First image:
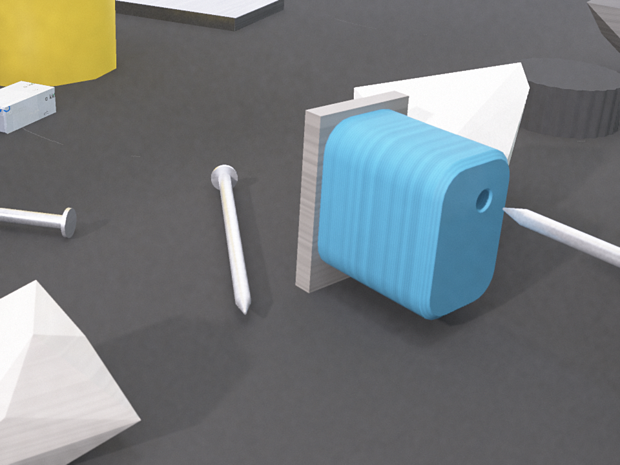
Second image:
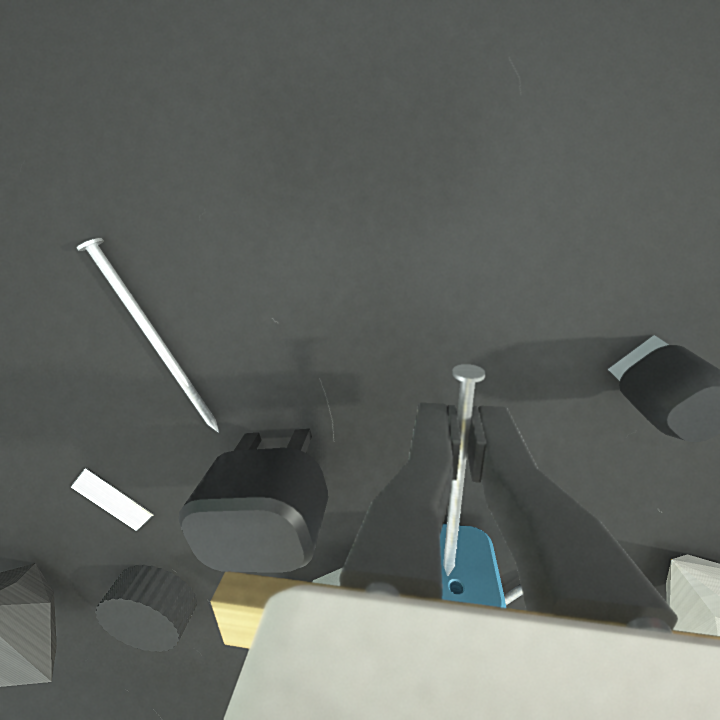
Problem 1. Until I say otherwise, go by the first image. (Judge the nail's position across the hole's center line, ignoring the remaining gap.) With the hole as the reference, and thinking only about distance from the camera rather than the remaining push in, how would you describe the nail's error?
Further from the camera than the target

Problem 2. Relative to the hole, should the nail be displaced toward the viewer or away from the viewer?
Toward the viewer
